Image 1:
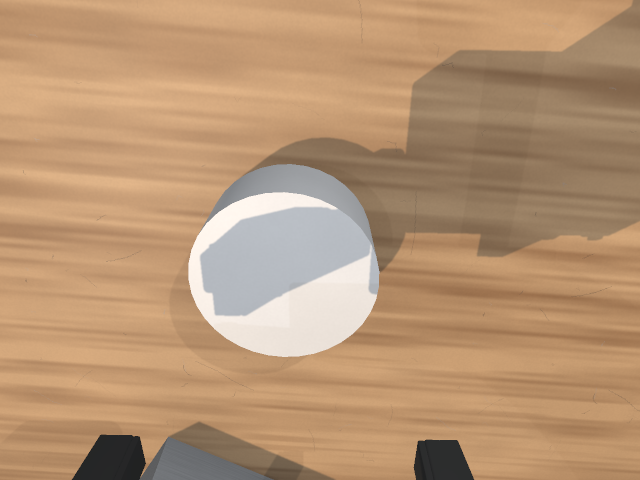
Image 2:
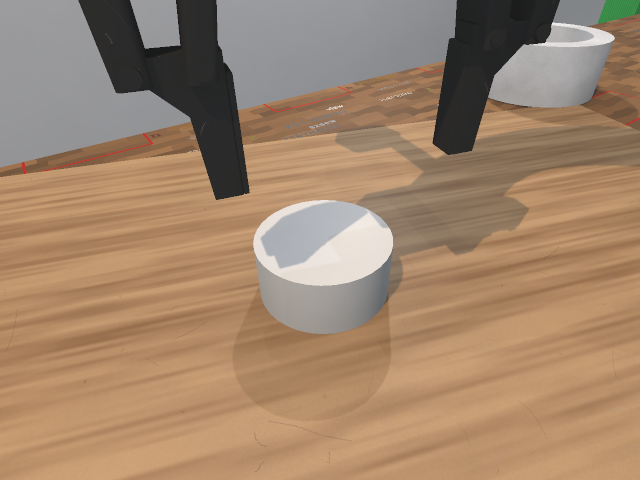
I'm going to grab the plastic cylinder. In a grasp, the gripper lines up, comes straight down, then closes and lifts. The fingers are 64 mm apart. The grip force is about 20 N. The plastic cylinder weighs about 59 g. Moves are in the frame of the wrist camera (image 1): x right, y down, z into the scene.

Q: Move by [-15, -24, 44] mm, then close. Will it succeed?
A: No

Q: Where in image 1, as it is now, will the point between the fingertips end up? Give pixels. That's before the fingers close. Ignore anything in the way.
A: [245, 317]

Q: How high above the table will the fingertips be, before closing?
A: 18 mm
